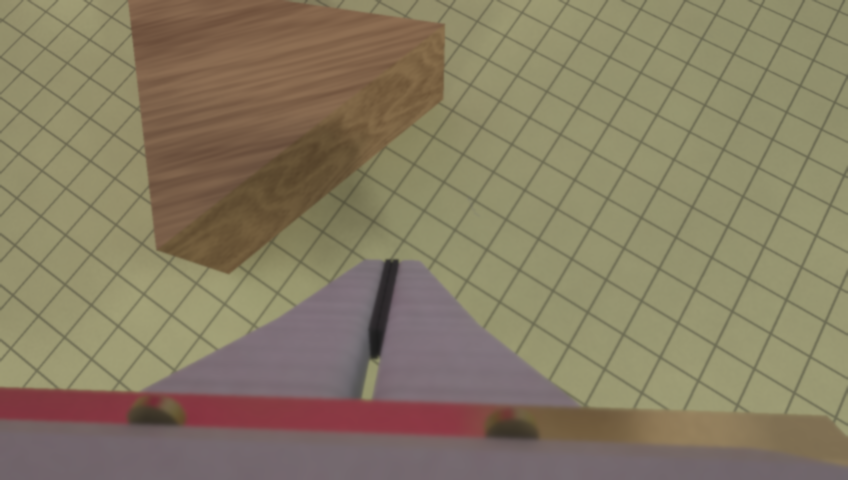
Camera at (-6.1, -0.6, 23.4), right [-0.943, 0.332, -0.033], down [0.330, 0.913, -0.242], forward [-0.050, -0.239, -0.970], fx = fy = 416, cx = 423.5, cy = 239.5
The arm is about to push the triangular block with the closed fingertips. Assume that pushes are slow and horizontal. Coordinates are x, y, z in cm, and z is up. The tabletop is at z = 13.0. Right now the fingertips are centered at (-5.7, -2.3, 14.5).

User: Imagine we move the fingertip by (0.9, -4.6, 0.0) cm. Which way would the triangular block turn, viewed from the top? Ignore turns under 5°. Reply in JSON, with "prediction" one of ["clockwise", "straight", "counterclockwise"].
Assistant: {"prediction": "counterclockwise"}

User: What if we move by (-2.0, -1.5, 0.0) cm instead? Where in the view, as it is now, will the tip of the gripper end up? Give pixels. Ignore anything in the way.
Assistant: (455, 182)

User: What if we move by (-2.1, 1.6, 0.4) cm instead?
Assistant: (517, 307)

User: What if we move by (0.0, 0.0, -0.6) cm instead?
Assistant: (395, 276)

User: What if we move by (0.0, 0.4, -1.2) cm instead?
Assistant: (405, 296)
